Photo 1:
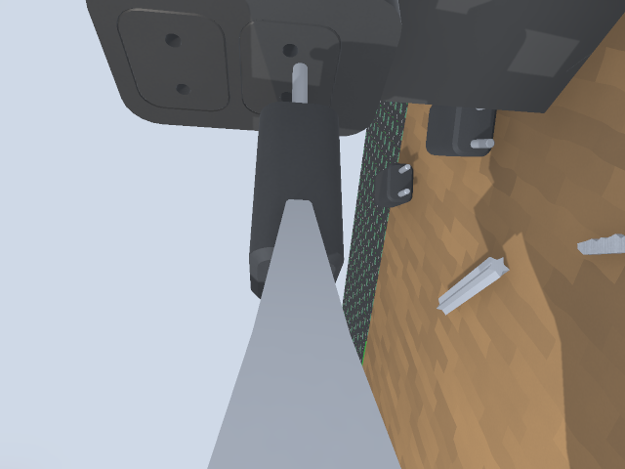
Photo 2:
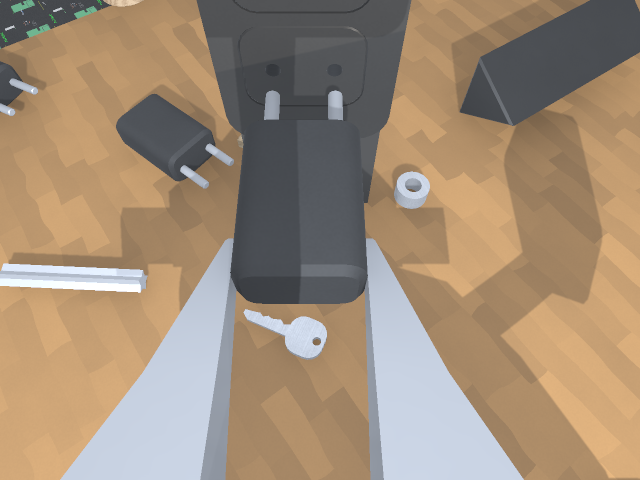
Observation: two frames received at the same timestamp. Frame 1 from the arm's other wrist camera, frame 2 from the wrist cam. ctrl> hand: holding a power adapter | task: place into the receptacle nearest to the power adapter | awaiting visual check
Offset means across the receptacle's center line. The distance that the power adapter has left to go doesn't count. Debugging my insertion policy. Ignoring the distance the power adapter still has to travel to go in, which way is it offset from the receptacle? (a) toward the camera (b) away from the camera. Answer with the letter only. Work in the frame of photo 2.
b
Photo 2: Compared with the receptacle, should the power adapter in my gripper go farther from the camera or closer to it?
It should go closer to the camera.
